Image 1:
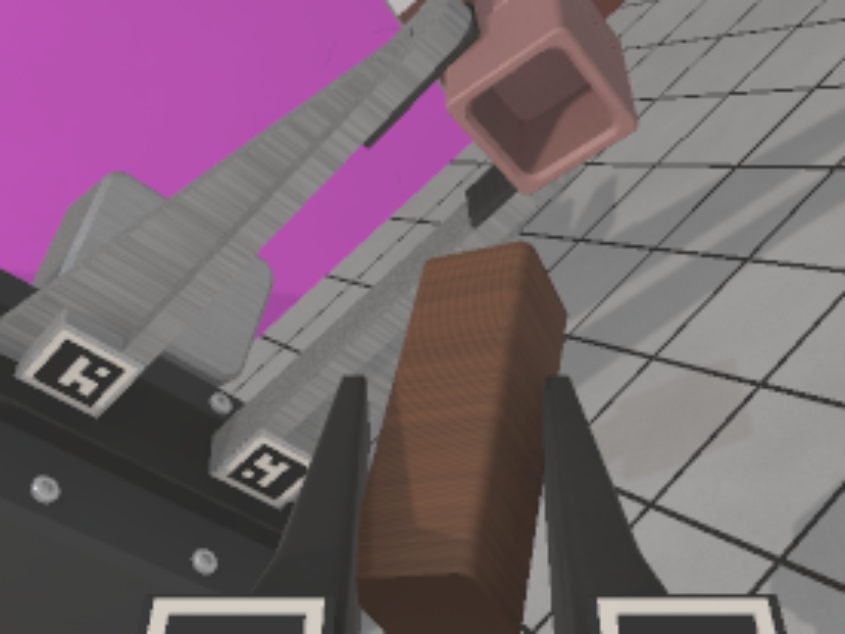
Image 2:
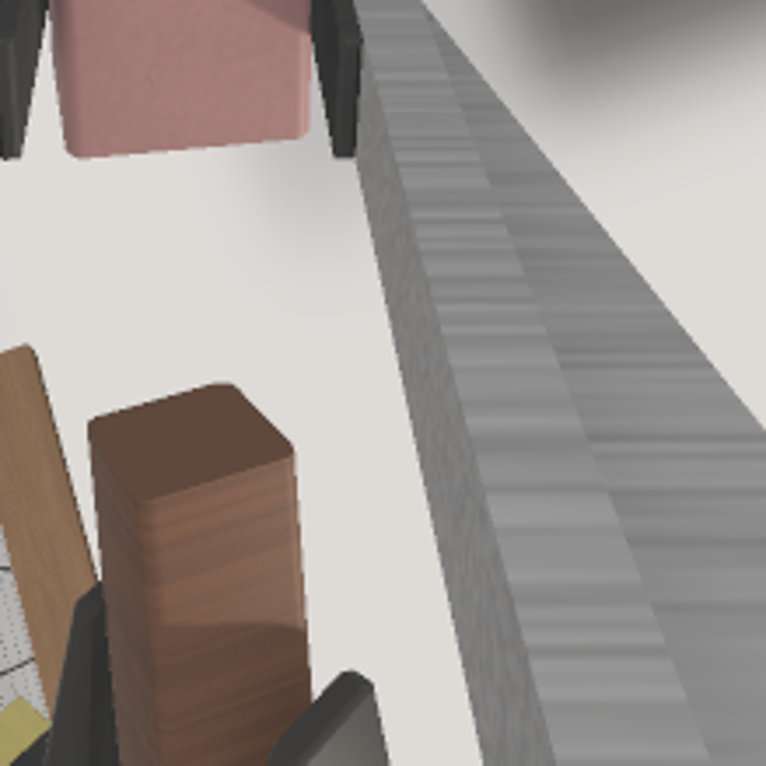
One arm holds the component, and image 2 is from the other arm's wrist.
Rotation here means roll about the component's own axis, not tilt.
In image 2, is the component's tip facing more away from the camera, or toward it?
Toward
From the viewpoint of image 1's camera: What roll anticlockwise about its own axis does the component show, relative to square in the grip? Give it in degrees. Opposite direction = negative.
+25
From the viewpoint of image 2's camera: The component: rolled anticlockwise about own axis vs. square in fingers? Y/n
No
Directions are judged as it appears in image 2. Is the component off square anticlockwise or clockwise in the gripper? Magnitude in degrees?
25° clockwise
